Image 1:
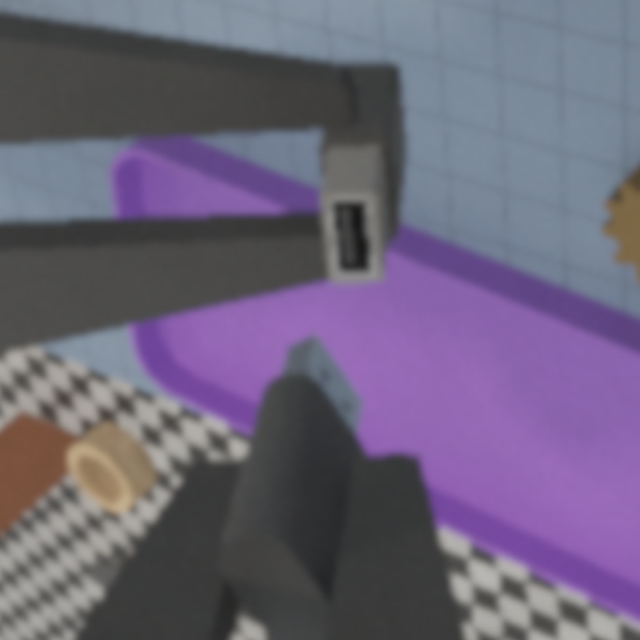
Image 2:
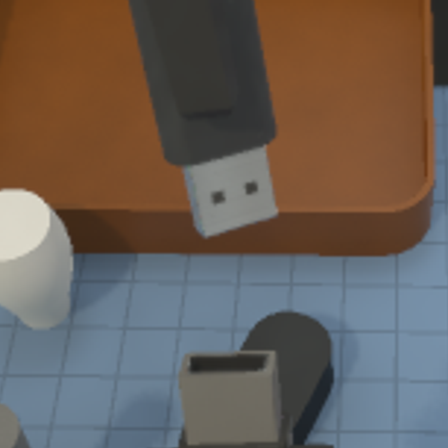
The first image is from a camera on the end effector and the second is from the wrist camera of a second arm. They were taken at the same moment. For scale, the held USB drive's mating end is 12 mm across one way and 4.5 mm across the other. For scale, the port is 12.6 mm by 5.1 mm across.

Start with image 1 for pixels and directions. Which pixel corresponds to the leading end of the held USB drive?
[325, 373]
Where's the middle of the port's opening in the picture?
[352, 238]
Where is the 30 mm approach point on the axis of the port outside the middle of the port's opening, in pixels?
[333, 365]
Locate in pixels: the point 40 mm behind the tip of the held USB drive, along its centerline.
[284, 573]
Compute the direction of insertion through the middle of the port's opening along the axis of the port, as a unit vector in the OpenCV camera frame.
[-0.01, -0.50, 0.87]
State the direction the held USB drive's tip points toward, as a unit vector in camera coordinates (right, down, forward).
[0.01, -0.42, 0.91]
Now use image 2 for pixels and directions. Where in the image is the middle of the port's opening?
[227, 363]
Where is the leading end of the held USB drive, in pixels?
[237, 222]
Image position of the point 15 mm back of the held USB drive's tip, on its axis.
[218, 129]
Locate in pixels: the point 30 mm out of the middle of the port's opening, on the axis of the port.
[208, 194]
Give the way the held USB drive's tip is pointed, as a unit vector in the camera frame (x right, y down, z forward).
[0.12, 0.89, 0.45]
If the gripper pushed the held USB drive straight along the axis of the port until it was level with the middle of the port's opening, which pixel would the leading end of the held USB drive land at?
[252, 368]
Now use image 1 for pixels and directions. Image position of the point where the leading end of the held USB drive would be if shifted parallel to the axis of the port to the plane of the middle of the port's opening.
[342, 263]
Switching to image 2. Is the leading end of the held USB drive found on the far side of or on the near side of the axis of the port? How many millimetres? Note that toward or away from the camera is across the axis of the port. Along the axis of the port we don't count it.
near side, 2.5 mm
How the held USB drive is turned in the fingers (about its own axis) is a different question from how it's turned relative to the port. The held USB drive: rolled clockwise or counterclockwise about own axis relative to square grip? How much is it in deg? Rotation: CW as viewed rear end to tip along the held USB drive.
counterclockwise, 26.1 deg
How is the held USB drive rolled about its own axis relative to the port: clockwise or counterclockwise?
counterclockwise
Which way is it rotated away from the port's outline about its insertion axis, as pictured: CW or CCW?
CCW
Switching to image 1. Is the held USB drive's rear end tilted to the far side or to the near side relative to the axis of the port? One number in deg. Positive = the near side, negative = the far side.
4.9
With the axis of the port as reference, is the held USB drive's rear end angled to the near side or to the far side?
near side
